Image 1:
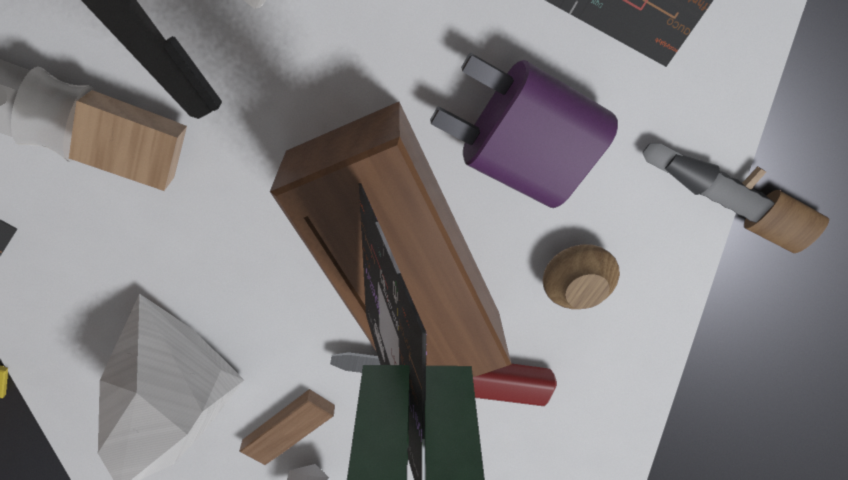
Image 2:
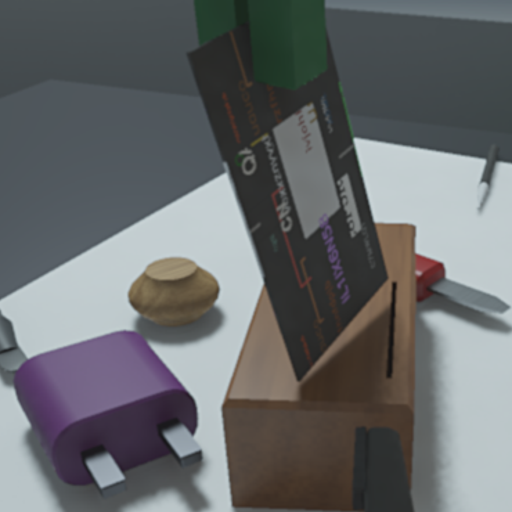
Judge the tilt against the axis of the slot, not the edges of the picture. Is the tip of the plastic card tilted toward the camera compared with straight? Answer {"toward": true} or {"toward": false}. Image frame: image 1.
{"toward": false}
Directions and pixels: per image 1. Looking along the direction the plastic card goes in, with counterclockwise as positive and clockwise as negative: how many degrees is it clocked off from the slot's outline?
-24.3°
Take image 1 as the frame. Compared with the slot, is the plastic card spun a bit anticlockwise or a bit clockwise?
clockwise
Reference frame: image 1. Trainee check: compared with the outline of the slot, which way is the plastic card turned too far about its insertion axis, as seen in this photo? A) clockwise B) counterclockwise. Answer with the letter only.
A
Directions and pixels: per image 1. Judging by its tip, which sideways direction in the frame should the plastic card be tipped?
Right
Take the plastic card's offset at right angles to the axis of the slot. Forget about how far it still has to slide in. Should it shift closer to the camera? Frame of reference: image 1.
No
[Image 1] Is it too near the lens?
Yes
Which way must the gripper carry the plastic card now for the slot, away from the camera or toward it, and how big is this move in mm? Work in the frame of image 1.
Away from the camera, 13 mm.
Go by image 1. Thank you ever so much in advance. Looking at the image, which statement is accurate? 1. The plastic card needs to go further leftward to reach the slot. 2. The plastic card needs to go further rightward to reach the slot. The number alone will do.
1
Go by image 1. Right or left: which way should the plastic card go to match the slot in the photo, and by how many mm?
Left, 7 mm
